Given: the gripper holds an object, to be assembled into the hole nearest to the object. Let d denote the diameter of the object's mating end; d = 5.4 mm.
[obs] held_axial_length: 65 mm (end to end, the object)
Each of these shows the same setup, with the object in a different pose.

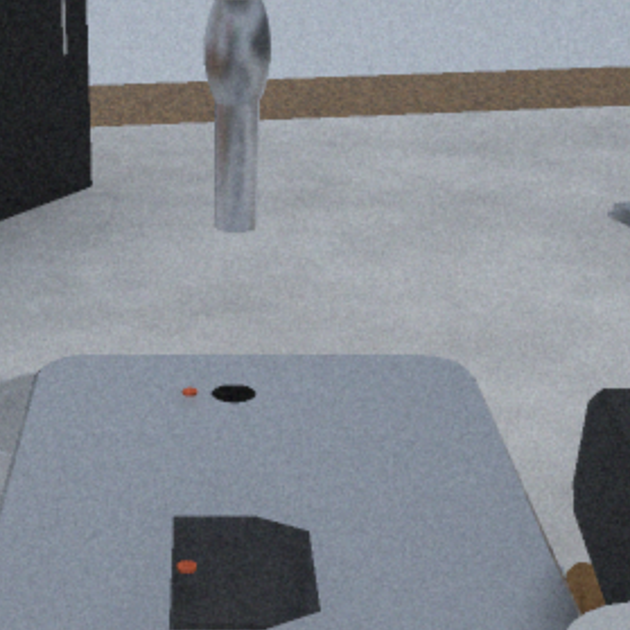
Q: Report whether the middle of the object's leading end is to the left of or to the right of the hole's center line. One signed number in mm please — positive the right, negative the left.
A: 0.0
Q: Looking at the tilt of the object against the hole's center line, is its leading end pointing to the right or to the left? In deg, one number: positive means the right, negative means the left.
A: 0
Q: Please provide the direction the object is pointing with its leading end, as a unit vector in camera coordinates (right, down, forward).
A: [0.00, 0.92, 0.39]

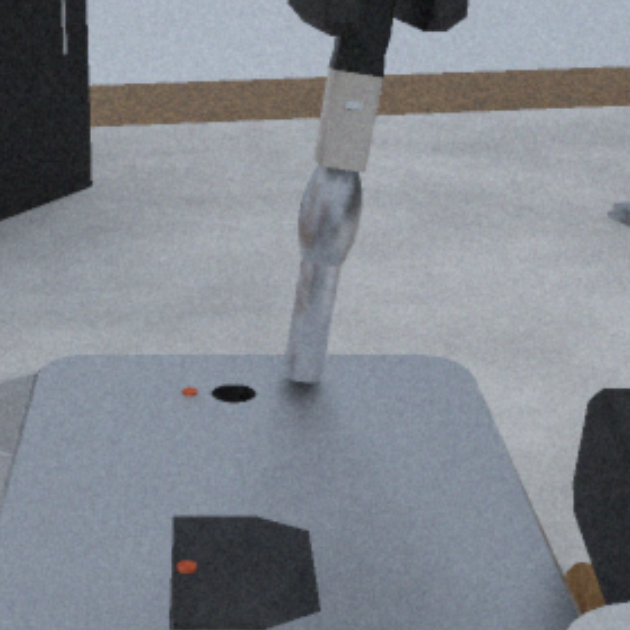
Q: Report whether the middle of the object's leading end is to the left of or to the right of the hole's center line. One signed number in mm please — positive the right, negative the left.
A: 8.8
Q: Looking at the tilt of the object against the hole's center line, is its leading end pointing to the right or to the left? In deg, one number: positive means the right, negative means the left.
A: -8
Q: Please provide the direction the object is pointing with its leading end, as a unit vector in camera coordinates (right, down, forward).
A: [-0.15, 0.96, 0.25]

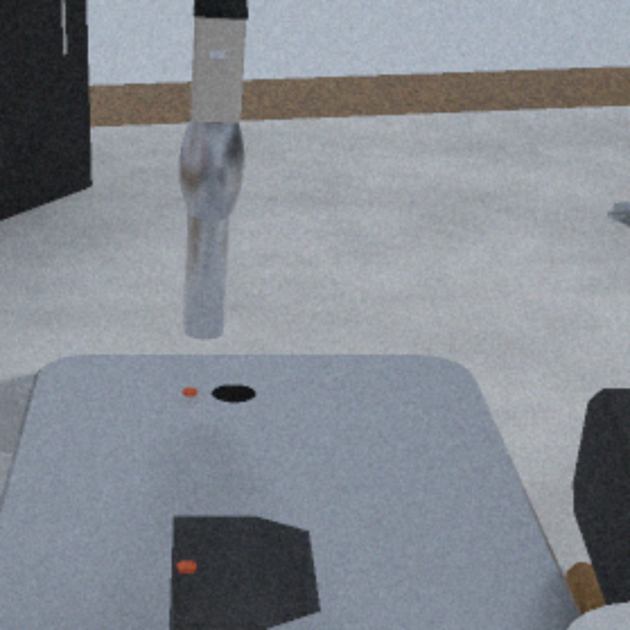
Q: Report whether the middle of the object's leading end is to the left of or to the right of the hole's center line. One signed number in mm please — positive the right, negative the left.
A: -4.1
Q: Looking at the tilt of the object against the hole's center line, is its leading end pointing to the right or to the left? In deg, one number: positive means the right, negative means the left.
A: -3
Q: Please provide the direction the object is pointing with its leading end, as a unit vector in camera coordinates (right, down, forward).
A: [-0.05, 0.92, 0.40]
